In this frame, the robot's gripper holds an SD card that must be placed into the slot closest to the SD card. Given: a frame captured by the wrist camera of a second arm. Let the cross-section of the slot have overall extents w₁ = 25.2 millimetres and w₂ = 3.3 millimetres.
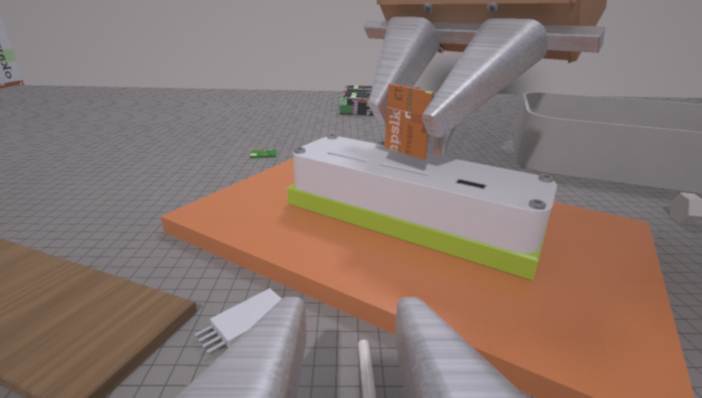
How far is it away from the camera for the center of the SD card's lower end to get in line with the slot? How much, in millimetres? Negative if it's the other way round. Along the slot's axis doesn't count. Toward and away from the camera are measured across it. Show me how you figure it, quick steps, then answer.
Bottom at [404, 153], slot at [403, 169]
Gap along the axis ≈ 8.3 mm
Pushed straight in, it lands at [403, 169]
Its miss has a component of 0.1 px farther from the camera
Scale that way ≈ 0.7 px/mm
Offset = 0.1 / 0.7 = 0.1 mm
Answer: -0.1
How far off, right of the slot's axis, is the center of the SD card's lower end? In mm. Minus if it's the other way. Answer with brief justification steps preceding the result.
Bottom at [404, 153], slot at [403, 169]
Gap along the axis ≈ 8.3 mm
Pushed straight in, it lands at [403, 169]
Its miss has a component of 0.6 px left
Scale that way ≈ 1.99 px/mm
Offset = 0.6 / 1.99 = 0.3 mm
Answer: -0.3
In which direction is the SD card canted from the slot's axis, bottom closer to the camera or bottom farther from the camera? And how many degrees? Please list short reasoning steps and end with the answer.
If it were straight, the SD card would be seen about 72° from end-on
It's seen about 69° from end-on
Its top leans 72 - 69 = 3° closer to the camera, so its bottom points farther from the camera
Answer: 3° farther
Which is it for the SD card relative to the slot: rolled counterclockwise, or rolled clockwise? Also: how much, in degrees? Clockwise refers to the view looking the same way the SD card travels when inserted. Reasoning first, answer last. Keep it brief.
Across its bottom, its midline runs from [385, 147] to [425, 159]
Matched to the slot, that would run from [383, 148] to [427, 158]
So it's rolled about 12° clockwise
Answer: 12° clockwise
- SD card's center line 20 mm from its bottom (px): [408, 113]
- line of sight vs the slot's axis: 69°
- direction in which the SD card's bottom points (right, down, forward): [-0.02, 0.88, 0.47]
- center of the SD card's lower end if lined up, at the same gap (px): [405, 153]
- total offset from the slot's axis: 0.3 mm
